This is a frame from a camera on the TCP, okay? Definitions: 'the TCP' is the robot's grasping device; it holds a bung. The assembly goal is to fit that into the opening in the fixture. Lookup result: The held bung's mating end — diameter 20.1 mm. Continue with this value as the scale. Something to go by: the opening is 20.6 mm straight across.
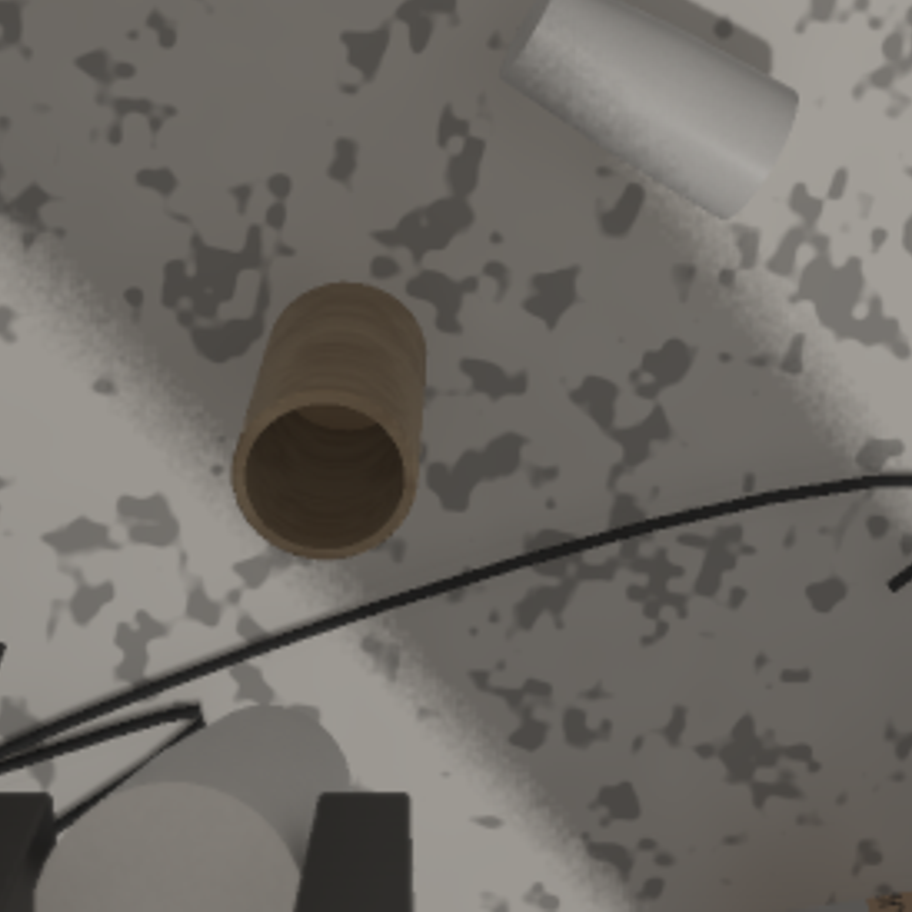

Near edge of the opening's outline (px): (338, 405)
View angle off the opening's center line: 26°
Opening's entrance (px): (324, 477)
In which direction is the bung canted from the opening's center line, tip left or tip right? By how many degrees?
Right, 8°
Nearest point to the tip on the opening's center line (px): (271, 765)
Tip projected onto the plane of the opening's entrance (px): (319, 499)
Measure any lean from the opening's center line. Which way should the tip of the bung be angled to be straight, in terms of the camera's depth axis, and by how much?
Toward the camera, 19°
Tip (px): (265, 794)
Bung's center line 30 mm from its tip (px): (192, 894)
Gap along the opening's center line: 63 mm
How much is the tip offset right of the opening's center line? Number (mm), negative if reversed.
0
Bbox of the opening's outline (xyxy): [244, 403, 404, 549]
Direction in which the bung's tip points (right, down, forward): [0.02, 0.10, 1.00]
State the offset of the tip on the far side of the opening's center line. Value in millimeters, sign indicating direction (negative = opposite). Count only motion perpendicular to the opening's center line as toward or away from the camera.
+3
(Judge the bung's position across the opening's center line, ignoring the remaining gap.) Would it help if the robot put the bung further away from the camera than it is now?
No
